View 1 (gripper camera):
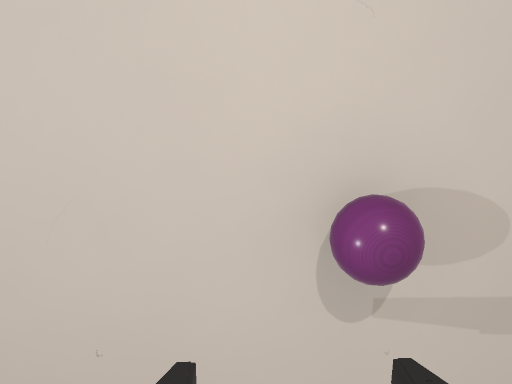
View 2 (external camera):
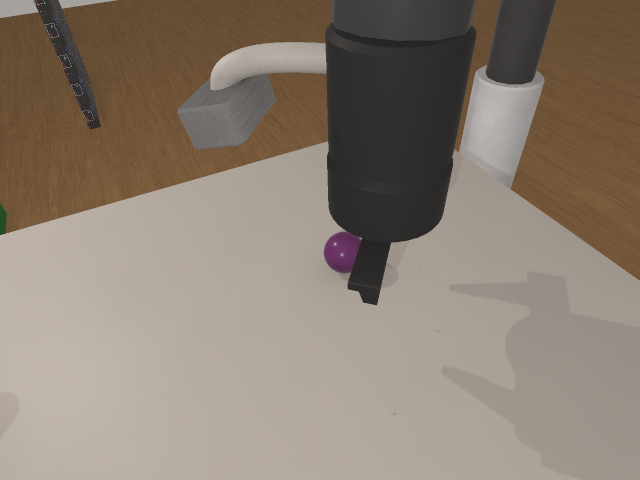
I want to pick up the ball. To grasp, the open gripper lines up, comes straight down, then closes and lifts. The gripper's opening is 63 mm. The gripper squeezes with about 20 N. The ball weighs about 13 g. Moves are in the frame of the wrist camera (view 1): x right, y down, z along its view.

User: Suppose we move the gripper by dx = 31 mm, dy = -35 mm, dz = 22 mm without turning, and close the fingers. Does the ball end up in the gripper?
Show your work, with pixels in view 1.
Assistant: Open fingertips: (286, 254) and (451, 252)
Their height above the table: 18 mm
Way in: clear.
The fingers overlap it by 16 mm from their tips.
Width at the pads: 33 mm
Once gripped, the pads press on it about 15° from head-on.
Weight: about 13 g
Center of mass: (375, 239), 5 mm horizontally from the middle of where it's gripped
The pads can hold that.
Answer: Yes

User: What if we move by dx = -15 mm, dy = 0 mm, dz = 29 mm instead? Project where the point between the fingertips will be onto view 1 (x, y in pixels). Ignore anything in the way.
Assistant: (248, 337)

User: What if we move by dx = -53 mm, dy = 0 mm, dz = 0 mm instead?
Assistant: (128, 372)

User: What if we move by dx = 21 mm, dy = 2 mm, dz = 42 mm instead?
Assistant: (333, 329)

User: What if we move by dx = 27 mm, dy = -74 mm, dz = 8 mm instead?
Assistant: (369, 145)

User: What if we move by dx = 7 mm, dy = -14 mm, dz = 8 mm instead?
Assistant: (313, 321)
